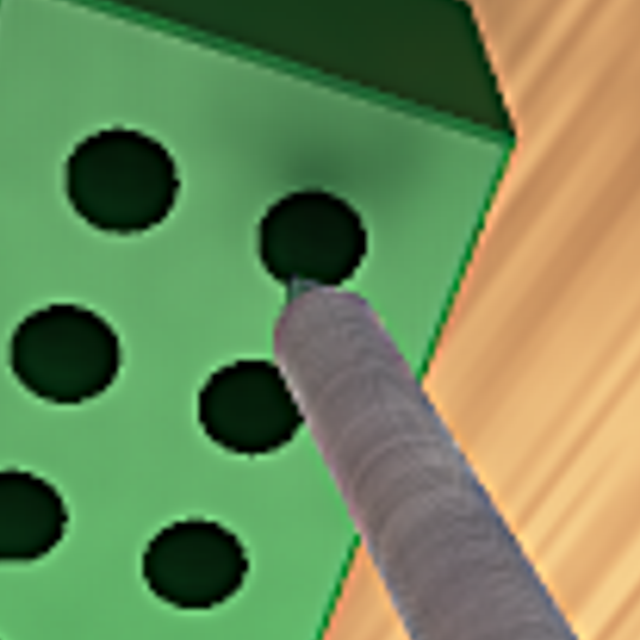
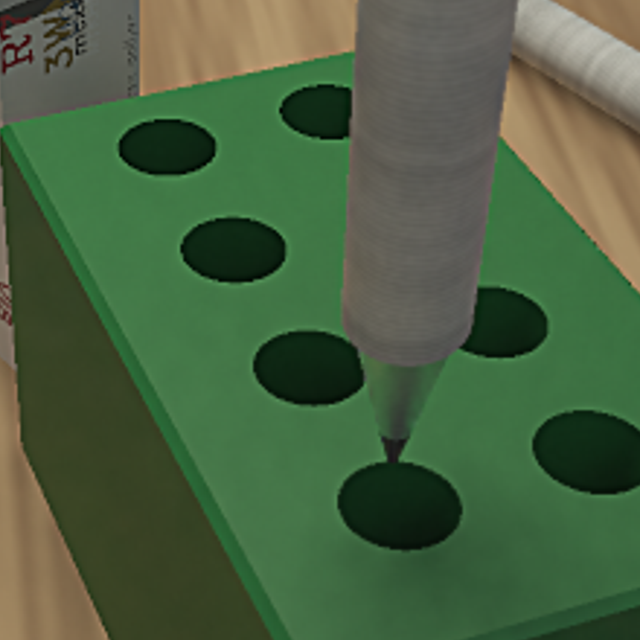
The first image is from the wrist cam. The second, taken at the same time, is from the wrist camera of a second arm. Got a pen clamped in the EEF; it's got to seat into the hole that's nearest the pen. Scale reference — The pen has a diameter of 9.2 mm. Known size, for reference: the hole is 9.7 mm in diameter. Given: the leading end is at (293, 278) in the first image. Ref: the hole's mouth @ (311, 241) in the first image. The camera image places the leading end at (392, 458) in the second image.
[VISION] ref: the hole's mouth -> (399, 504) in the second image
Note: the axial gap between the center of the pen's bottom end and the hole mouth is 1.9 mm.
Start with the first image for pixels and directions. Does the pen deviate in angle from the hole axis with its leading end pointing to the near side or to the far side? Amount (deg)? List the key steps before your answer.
Leading end at (293, 278)
50 mm back along its center line: (412, 494)
If it were straight, that would be at (319, 544)
The difference has a component of 36.1 px to the near side
At about 12.45 px/mm, that's 36.1 / 12.45 = 2.9 mm
Its rear end leans asin(2.9 / 50) = 3° that way, so its leading end points to the far side
So: 3 degrees to the far side
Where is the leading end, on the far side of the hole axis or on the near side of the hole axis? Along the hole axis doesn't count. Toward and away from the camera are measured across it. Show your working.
The first image: leading end at (293, 278), hole at (311, 241)
The second image: leading end at (392, 458), hole at (399, 504)
Let g be the gap along the axis, d the offset away from the first image's camera, and s the offset to the right in the first image
s ≈ -1.9 mm
In the first image it looks 3.1 mm out along the axis: 0.36 g + 0.93 d + 0.01 s = 3.1
In the second image it looks 3.5 mm out along the axis: 0.7 g + 0.4 d - 0.59 s = 3.5
Solving: g = 1.9 mm, d = 2.6 mm
So: far side
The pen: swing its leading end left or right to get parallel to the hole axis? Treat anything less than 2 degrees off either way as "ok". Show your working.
Leading end at (293, 278)
50 mm back along its center line: (412, 494)
If it were straight, that would be at (319, 544)
The difference has a component of 97.8 px right
At about 14.23 px/mm, that's 97.8 / 14.23 = 6.9 mm
Its rear end leans asin(6.9 / 50) = 8° that way, so its leading end points left
So: right
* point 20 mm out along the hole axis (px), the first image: (322, 330)
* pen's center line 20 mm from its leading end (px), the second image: (409, 284)
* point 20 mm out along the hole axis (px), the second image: (430, 306)
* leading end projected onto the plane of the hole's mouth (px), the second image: (390, 475)
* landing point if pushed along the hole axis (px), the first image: (293, 270)
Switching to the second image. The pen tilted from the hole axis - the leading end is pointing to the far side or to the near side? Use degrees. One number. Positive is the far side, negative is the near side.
8
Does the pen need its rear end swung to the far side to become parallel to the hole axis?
yes
